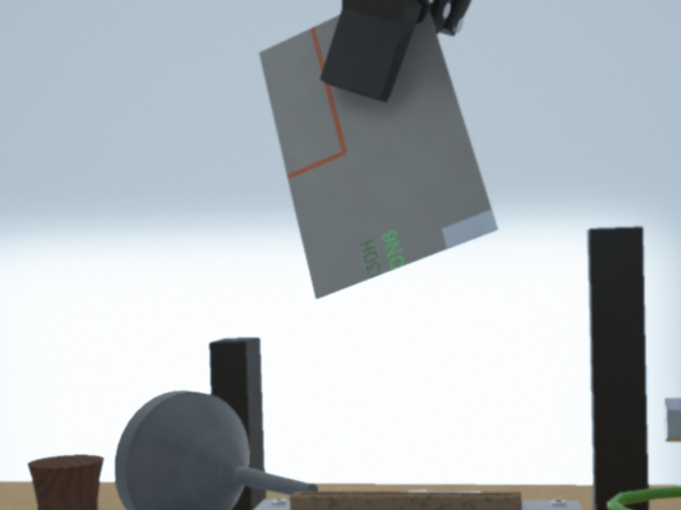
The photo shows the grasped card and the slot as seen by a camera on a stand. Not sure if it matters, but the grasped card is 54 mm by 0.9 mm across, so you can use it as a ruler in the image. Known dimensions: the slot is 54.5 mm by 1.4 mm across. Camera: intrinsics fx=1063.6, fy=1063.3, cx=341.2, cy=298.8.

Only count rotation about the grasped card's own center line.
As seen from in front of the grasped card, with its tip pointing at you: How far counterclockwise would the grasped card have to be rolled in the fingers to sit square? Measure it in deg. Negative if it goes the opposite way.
2

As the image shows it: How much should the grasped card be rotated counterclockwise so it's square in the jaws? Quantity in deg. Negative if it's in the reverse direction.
2
